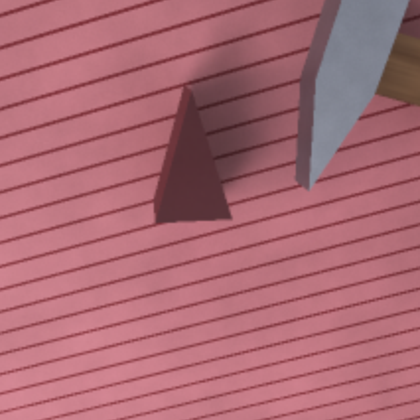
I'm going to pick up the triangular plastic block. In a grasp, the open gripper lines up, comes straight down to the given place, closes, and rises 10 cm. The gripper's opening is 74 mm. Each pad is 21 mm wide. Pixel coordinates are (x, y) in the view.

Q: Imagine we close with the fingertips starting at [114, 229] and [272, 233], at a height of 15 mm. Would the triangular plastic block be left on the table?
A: Yes
